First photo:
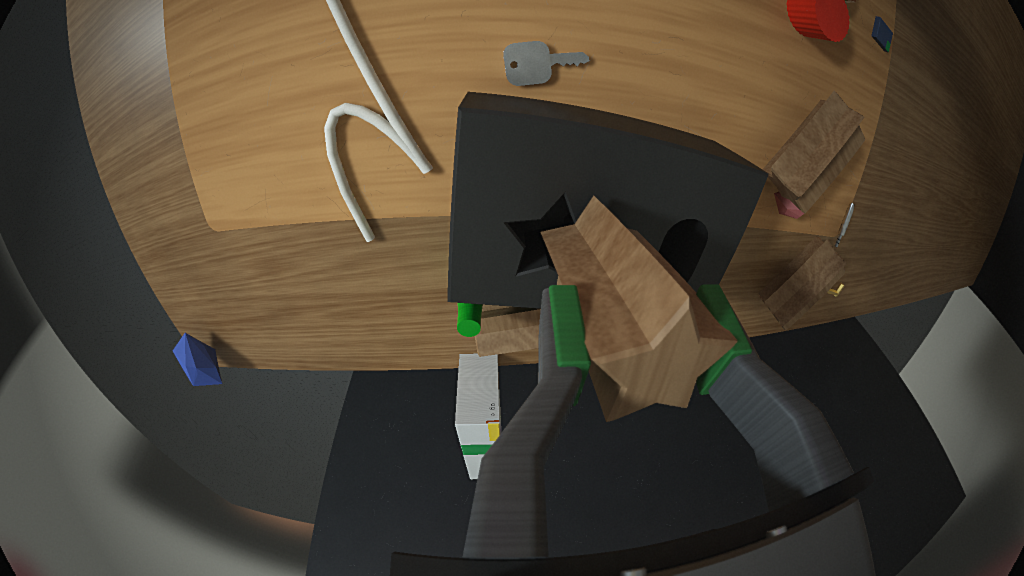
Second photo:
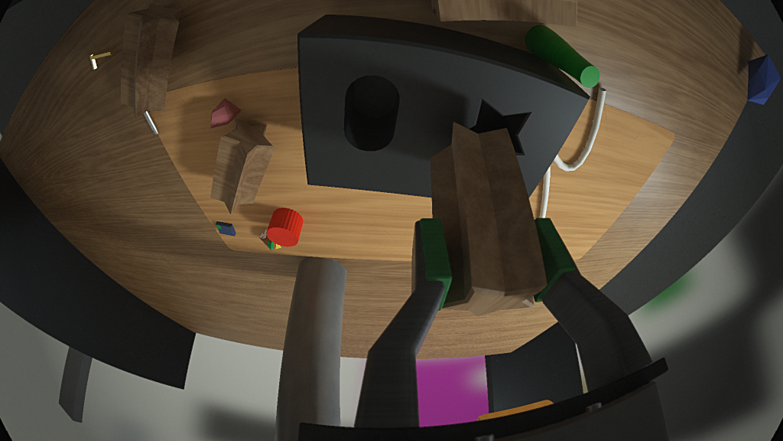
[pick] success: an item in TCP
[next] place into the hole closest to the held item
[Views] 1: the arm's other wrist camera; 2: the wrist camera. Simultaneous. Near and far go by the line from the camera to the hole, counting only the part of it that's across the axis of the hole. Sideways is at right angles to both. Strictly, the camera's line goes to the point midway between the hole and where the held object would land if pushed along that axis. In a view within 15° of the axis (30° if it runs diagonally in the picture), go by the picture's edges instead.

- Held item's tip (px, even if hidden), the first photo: (588, 244)
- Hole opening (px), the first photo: (553, 242)
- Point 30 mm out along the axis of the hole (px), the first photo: (565, 282)
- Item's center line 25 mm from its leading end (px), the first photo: (606, 272)
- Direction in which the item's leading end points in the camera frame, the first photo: [-0.08, -0.51, 0.85]
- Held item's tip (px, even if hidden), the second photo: (472, 150)
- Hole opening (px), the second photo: (494, 136)
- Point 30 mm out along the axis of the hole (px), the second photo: (509, 173)
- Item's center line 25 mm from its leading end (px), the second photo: (479, 188)
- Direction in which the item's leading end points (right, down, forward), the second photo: [0.06, -0.85, 0.52]
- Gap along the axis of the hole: 8.8 mm
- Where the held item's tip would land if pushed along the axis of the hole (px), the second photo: (469, 140)
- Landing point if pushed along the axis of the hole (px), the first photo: (584, 234)

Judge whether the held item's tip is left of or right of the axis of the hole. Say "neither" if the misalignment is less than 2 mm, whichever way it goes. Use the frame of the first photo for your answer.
Right

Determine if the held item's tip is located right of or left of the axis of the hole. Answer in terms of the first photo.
Right

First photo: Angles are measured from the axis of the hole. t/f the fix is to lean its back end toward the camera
false

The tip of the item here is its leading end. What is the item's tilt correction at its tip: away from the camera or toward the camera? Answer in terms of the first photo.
The tip needs 6° toward the camera.

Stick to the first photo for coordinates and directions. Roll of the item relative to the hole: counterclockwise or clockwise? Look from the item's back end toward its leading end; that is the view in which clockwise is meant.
Counterclockwise

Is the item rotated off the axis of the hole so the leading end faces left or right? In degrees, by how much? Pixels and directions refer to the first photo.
4° left

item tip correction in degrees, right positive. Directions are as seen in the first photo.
4

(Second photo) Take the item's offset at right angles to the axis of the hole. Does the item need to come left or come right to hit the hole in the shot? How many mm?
Right, 13.8 mm

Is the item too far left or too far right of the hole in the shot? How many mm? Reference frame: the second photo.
Left, 13.8 mm
